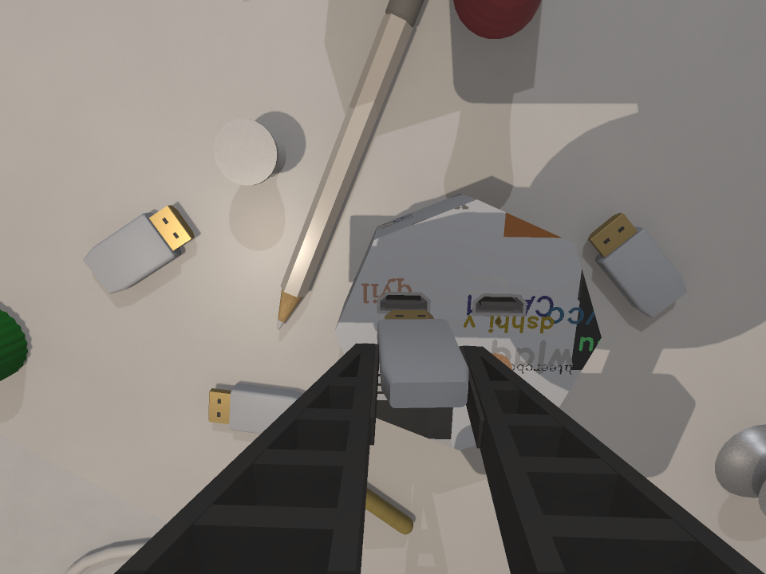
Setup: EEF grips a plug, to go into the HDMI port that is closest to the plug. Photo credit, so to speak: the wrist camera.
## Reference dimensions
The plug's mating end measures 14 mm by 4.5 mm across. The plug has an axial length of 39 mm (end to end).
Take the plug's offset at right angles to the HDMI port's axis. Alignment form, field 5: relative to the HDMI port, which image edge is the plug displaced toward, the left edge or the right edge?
Right edge

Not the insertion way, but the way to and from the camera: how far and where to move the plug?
0.8 mm closer to the camera

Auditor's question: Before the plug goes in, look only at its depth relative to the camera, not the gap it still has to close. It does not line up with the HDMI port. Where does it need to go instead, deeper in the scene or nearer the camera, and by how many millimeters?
Nearer the camera, 0.8 mm

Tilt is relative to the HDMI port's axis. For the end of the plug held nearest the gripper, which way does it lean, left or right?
right

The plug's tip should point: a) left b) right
b

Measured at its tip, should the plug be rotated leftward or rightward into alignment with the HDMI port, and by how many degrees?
Rightward, 3°

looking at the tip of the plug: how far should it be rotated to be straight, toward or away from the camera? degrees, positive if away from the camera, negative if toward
+5°

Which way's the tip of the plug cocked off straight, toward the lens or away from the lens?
Toward
